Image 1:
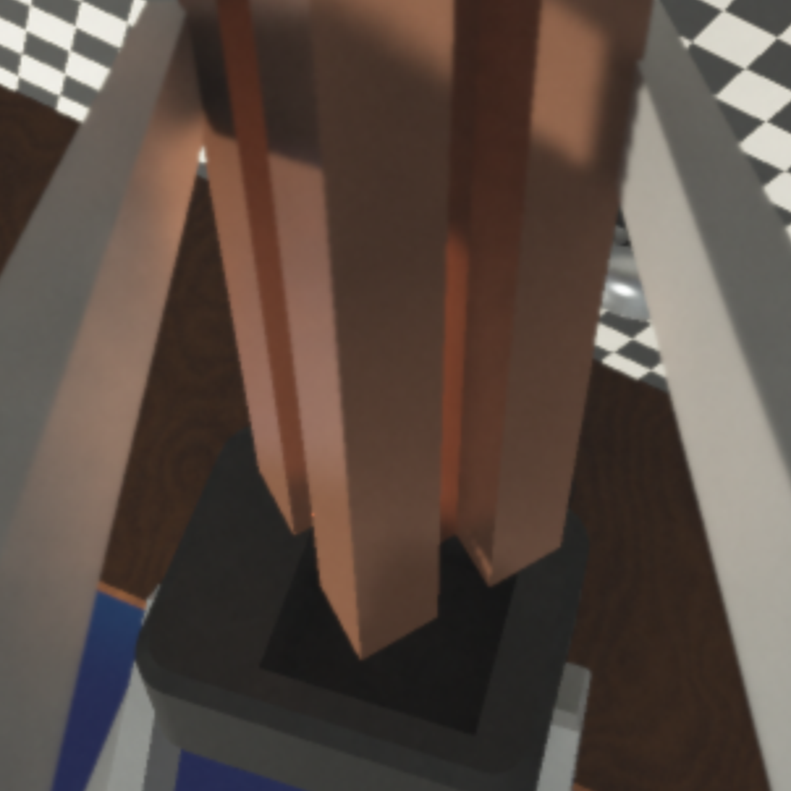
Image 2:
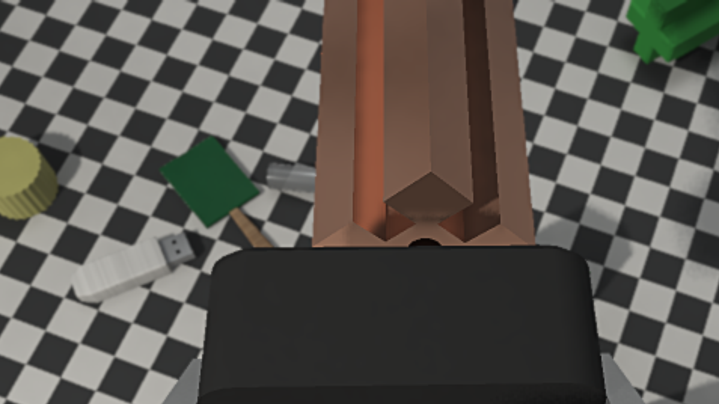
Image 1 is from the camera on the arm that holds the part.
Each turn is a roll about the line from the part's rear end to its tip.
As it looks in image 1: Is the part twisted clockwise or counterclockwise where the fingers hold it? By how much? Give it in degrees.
Counterclockwise, 29°

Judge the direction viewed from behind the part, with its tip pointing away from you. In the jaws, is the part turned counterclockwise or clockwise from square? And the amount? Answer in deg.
Counterclockwise, 29°

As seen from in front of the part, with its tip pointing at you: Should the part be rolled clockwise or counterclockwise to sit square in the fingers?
Counterclockwise

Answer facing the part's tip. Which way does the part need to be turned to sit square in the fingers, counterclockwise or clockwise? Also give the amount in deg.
Counterclockwise, 29°
